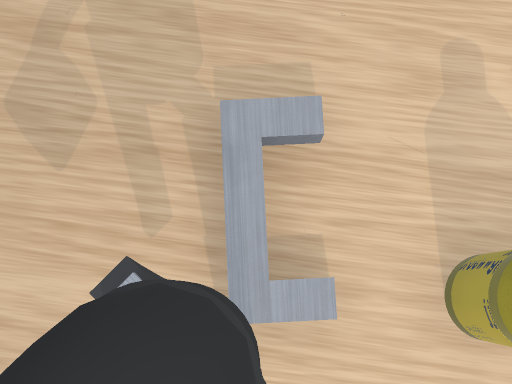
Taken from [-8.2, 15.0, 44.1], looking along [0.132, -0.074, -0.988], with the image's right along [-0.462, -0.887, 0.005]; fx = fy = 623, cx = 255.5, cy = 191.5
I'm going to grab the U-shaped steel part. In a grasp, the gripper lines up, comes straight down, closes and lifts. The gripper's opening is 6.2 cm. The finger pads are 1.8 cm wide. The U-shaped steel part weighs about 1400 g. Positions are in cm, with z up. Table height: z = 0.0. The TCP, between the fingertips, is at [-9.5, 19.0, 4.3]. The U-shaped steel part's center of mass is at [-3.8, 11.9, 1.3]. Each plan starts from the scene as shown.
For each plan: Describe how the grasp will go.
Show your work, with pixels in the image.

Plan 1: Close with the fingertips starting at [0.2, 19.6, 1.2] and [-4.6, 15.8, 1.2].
Open fingertips: [137, 210] and [218, 246]
Their height above the table: 1.2 cm
Way in: a finger hits the U-shaped steel part at [226, 255].
Answer: A finger hits the U-shaped steel part on the way in.

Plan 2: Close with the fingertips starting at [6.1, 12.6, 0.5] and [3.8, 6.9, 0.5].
Open fingertips: [190, 95] and [275, 87]
Their height above the table: 0.5 cm
Way in: clear.
Between the pads: nothing. They close 0.3 cm to the side of it.
Answer: The fingers miss it, and close on air.
